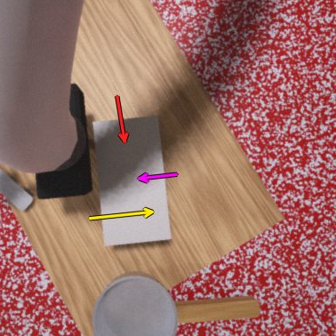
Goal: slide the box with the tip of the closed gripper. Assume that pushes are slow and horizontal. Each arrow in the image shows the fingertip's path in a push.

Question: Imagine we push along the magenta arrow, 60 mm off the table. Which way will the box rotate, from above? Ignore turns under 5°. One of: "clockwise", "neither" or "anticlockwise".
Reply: neither
